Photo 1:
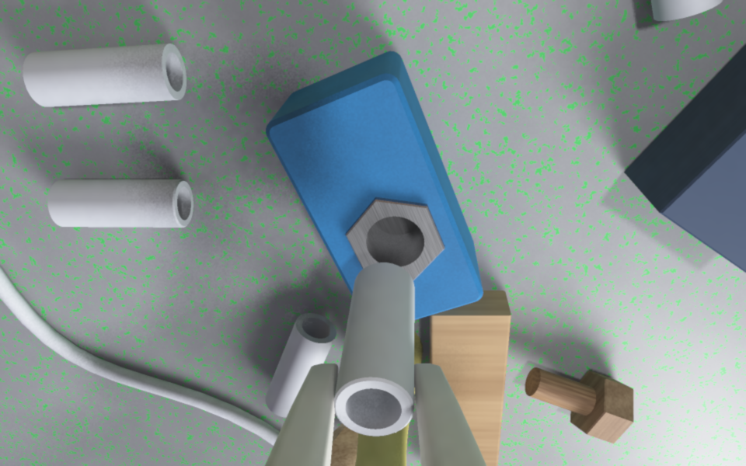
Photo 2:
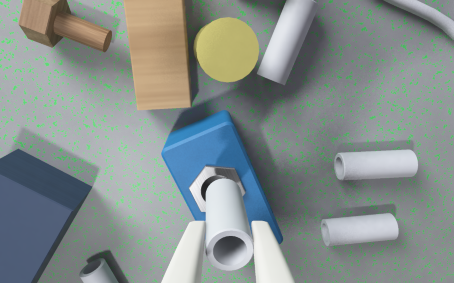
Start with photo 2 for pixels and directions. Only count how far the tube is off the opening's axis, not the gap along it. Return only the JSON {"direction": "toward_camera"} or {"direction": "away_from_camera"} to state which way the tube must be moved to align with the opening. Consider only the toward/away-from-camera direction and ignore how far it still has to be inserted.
{"direction": "away_from_camera"}

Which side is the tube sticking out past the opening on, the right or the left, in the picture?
right

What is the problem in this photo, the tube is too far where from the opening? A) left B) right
B

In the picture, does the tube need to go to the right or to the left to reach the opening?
It needs to go to the left.
